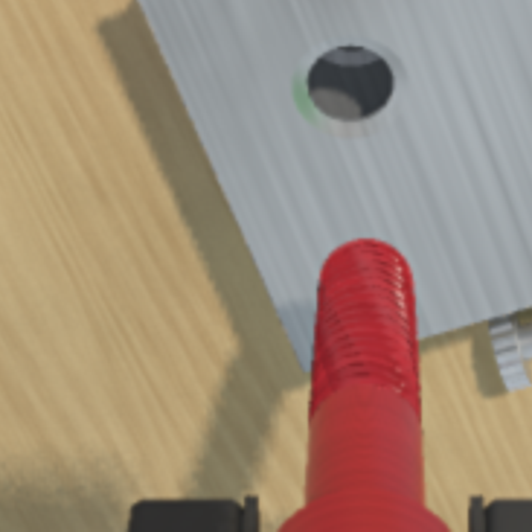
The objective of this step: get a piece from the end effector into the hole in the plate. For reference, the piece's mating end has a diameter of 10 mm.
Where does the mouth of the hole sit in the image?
[350, 87]

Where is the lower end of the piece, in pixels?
[366, 282]

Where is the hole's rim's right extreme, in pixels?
[394, 87]

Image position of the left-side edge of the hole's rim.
[306, 87]

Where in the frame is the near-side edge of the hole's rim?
[350, 48]

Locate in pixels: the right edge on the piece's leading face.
[413, 282]

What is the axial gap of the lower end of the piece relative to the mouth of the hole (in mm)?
35.4

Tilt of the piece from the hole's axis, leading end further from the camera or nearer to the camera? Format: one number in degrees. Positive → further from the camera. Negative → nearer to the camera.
+11

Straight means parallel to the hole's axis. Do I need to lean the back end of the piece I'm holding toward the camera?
No.

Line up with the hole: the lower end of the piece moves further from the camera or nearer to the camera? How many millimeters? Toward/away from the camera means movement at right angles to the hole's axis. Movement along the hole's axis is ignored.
0.3 mm further

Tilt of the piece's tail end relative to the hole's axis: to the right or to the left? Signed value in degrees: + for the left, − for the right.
0
